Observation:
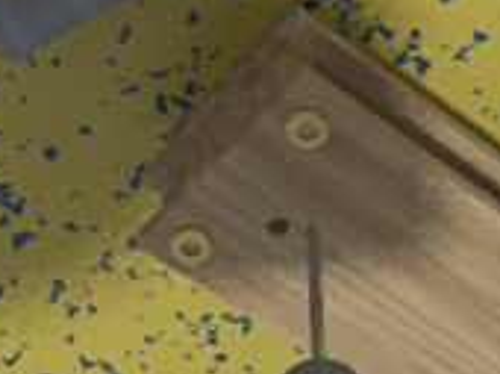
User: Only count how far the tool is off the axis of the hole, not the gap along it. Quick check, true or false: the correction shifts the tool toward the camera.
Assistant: False
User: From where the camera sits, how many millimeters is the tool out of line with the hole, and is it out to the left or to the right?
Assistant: 4.6 mm, to the right
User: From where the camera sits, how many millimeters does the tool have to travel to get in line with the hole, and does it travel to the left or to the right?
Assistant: 4.6 mm, to the left
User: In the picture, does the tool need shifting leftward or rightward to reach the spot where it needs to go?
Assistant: It needs shifting leftward.
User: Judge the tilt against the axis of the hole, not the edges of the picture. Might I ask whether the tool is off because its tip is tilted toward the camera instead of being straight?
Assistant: No
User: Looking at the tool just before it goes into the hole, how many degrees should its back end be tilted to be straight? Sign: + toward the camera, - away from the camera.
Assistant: -7°
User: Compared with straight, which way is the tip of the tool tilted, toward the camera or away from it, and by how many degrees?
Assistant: Away from the camera, 7°
